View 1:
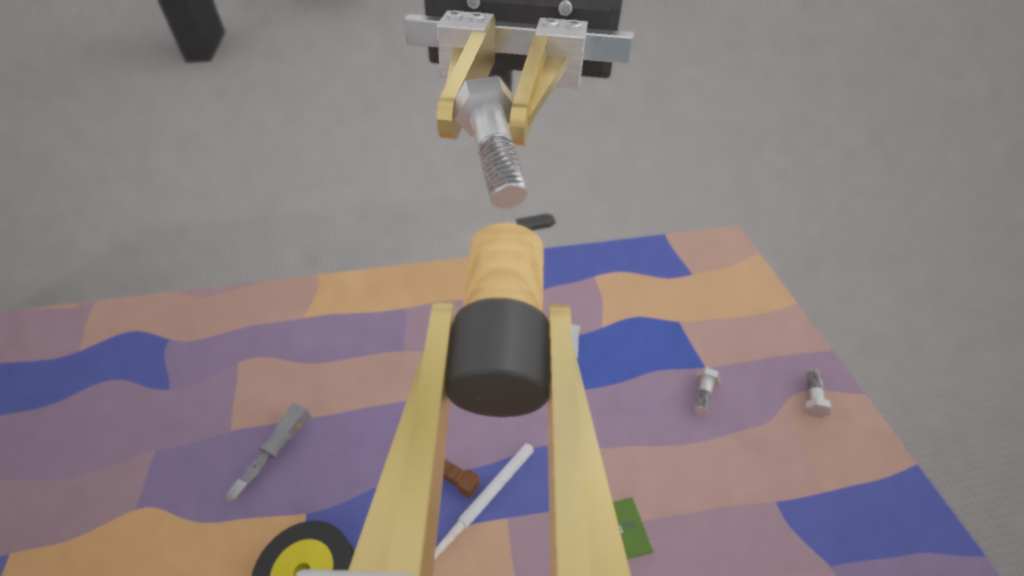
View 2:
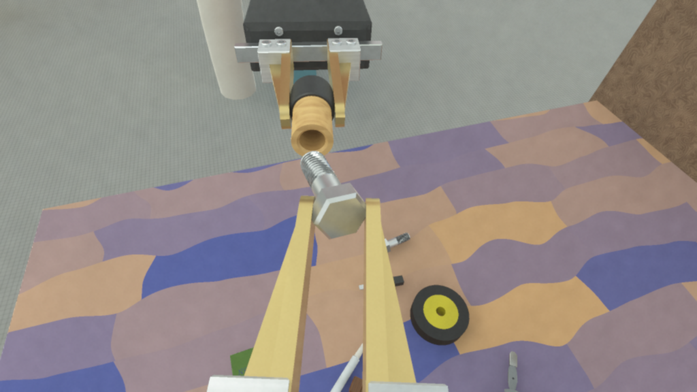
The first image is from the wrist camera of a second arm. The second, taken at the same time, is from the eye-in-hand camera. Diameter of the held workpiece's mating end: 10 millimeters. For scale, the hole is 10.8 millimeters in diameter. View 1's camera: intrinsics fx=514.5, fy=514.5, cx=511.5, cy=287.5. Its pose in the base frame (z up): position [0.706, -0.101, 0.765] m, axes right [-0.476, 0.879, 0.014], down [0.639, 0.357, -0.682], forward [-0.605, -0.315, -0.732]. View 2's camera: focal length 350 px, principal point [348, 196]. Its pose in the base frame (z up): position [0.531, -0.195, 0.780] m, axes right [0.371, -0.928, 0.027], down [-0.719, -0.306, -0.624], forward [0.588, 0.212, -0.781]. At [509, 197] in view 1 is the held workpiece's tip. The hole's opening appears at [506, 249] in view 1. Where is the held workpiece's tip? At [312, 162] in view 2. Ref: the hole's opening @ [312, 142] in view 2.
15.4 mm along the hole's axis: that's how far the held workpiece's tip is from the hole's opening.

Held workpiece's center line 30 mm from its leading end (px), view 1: [486, 112]
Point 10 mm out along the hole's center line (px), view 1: [508, 219]
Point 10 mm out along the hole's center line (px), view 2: [312, 157]
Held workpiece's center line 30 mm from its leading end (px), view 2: [337, 207]
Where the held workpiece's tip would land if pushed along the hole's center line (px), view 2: [312, 137]
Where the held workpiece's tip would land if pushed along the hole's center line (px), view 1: [506, 242]

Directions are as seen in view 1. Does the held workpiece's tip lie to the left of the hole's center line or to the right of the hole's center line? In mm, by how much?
Left, 0.3 mm

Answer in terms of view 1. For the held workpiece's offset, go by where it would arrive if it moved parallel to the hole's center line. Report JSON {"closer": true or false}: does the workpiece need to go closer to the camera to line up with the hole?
{"closer": false}

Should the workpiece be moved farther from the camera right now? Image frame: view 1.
Yes

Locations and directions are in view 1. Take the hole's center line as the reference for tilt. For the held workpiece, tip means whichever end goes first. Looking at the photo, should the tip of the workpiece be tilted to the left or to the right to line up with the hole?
To the left.

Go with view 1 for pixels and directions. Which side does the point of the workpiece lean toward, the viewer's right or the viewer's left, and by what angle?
The viewer's right, 16°

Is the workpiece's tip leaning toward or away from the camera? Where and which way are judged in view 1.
It's leaning away from the camera.

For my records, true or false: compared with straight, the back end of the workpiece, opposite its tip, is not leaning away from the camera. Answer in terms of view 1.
True
